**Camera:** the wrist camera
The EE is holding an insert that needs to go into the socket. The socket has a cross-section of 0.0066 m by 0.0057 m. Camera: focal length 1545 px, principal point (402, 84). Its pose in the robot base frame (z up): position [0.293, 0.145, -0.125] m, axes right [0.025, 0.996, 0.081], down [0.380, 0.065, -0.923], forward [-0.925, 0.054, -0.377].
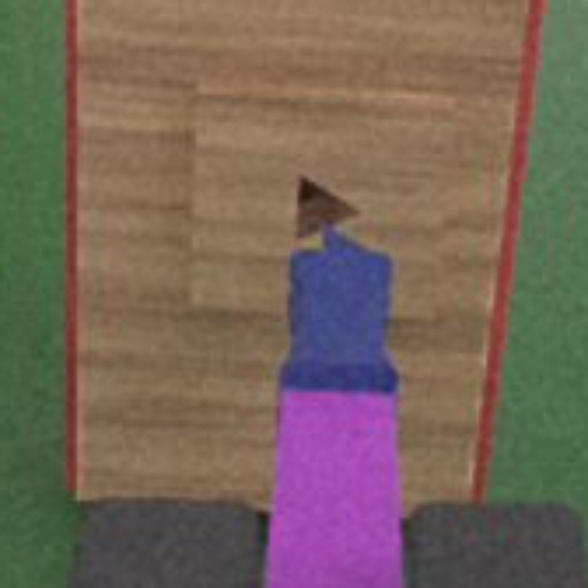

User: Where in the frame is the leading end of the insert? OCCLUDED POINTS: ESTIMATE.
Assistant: (340, 252)

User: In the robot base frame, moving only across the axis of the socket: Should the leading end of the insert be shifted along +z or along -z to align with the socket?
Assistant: +z

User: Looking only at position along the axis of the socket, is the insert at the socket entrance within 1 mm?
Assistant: no

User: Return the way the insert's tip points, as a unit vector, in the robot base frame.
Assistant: [-1.00, 0.00, -0.05]

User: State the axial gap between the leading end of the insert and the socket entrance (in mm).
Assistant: 5 mm

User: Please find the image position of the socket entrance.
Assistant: (319, 209)

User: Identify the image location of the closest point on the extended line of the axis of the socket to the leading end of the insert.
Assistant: (317, 237)

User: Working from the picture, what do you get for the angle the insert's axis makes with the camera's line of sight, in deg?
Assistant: 25.5°

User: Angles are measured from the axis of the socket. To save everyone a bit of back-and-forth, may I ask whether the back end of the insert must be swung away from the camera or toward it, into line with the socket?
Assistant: Away

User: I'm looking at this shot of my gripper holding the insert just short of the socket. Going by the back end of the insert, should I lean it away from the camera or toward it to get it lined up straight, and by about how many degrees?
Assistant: Away from the camera, 3.0°

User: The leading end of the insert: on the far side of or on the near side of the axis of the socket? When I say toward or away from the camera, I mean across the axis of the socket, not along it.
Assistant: far side

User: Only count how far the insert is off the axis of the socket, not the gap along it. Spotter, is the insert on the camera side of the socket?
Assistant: No

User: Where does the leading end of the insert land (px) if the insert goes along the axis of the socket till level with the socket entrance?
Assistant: (340, 224)

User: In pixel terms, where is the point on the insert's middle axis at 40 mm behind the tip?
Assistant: (333, 552)

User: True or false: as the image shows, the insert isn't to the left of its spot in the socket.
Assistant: True

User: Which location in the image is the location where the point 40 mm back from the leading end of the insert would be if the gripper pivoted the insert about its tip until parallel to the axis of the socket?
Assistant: (330, 582)
